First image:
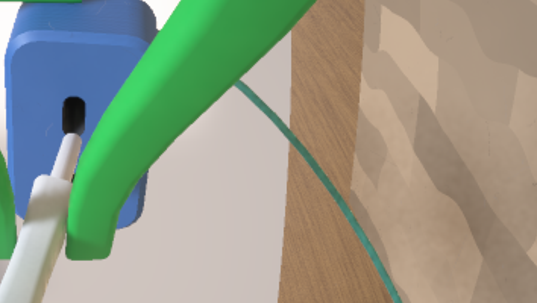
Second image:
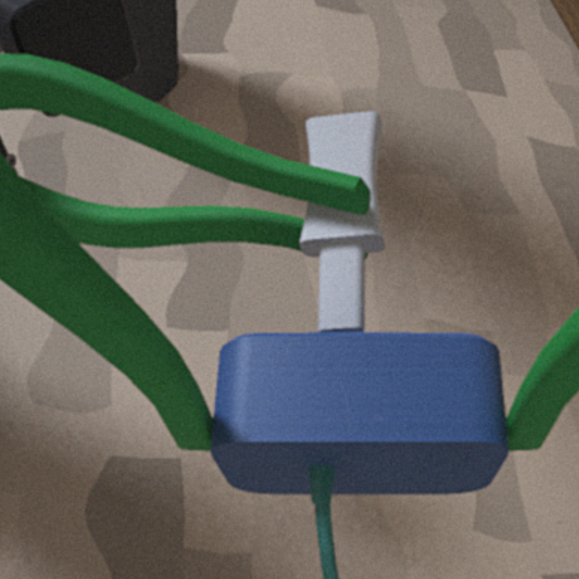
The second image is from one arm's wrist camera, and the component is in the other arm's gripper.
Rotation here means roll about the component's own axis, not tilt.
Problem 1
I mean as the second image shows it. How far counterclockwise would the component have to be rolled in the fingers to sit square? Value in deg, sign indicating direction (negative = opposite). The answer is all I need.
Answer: -9
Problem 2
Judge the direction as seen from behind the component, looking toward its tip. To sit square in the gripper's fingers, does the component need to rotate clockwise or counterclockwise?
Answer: counterclockwise
